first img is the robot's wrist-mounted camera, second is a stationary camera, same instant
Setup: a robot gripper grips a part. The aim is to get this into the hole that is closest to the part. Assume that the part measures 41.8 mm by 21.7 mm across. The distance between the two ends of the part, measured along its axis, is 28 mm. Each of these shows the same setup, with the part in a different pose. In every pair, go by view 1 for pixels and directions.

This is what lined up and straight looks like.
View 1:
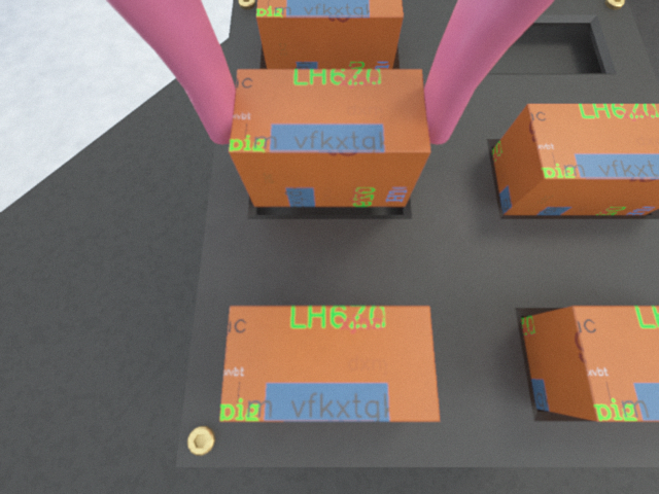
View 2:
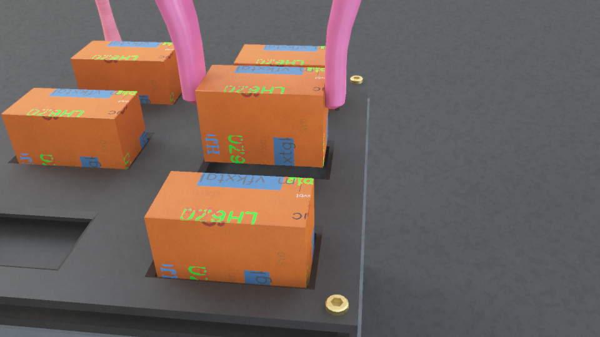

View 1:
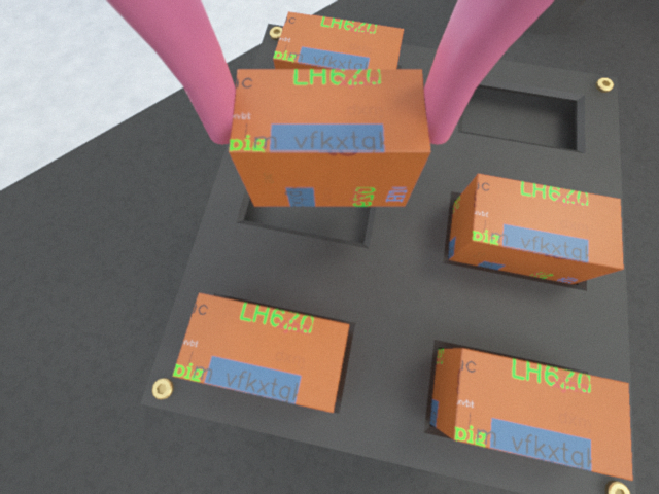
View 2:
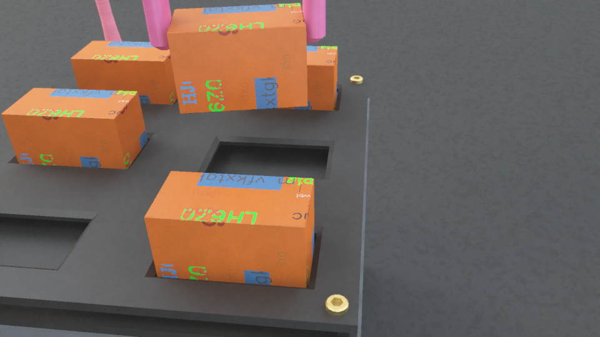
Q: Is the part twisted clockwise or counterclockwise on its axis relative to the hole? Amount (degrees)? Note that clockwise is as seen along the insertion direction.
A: Counterclockwise, 11.6 degrees
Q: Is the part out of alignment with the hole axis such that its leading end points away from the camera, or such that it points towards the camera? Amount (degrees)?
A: Towards, 1.4 degrees
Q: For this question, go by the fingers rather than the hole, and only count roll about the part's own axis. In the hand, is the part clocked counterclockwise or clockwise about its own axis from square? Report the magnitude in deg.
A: 0.0 degrees
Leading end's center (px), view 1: (329, 172)
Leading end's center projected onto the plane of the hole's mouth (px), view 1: (330, 204)
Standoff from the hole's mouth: 24.1 mm
